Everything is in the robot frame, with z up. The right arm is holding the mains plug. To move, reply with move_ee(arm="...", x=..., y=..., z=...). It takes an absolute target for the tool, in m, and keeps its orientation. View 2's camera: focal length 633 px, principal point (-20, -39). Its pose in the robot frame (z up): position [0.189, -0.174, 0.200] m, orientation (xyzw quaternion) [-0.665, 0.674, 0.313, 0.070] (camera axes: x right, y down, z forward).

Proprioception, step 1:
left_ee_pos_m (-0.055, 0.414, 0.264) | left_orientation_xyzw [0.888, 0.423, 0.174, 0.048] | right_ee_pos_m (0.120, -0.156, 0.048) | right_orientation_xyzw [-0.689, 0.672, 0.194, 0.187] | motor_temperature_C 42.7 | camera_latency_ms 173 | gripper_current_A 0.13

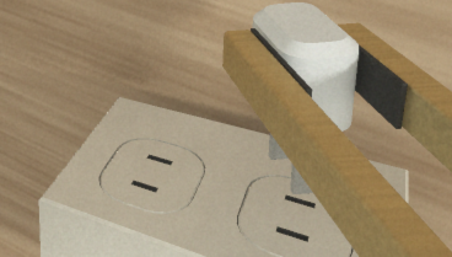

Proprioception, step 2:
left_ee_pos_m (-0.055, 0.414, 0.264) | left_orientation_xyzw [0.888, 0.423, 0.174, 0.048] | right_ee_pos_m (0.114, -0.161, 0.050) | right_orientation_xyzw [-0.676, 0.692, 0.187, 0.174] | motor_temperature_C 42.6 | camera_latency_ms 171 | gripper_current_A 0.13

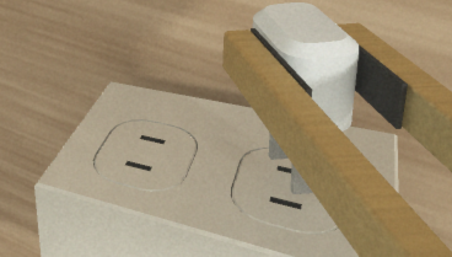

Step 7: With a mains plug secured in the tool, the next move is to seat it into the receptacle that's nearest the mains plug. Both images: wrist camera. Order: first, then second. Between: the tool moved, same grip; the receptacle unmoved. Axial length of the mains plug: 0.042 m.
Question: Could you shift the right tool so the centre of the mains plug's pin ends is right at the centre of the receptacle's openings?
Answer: move_ee(arm="right", x=0.111, y=-0.160, z=0.052)

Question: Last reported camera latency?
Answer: 171 ms
